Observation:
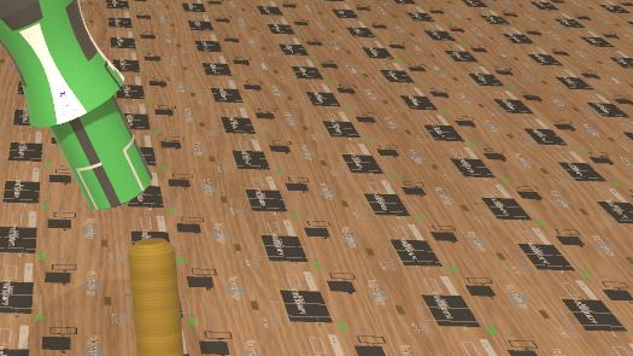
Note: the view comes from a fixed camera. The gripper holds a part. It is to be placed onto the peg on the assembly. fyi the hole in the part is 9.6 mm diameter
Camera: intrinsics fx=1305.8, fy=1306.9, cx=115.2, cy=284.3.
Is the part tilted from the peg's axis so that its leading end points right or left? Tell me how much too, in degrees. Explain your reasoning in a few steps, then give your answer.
Leading end at (120, 191)
30 mm back along its center line: (52, 49)
If it were straight, that would be at (105, 28)
The difference has a component of 54.6 px left
At about 5.59 px/mm, that's 54.6 / 5.59 = 9.8 mm
Its tail end leans asin(9.8 / 30) = 19° that way, so its leading end points right
Final answer: right, 19°
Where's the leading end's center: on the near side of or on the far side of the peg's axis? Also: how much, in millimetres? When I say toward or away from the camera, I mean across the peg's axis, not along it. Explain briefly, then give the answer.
Leading end at (120, 191), peg at (150, 241)
Gap along the axis ≈ 10.0 mm
Pushed straight on, it lands at (125, 242)
Its miss has a component of 0.8 px to the far side
Scale that way ≈ 1.17 px/mm
Offset = 0.8 / 1.17 = 0.7 mm
Final answer: far side, 0.7 mm
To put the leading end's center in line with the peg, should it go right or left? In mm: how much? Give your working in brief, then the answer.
Leading end at (120, 191), peg at (150, 241)
Gap along the axis ≈ 10.0 mm
Pushed straight on, it lands at (125, 242)
Its miss has a component of 25.1 px left
Scale that way ≈ 5.31 px/mm
Offset = 25.1 / 5.31 = 4.7 mm
Final answer: right, 4.7 mm
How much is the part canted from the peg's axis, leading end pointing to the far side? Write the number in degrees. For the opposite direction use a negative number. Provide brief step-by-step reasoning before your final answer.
If it were straight, the part would be seen about 80° from end-on
It's seen about 68° from end-on
Its tail end leans 80 - 68 = 12° to the near side, so its leading end points to the far side
Final answer: +12
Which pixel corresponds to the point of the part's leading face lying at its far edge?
(117, 178)
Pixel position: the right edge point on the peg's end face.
(165, 240)
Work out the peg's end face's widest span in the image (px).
30 px
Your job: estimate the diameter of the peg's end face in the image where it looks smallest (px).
7 px
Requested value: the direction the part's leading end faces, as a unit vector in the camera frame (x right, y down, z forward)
[0.41, 0.80, 0.43]
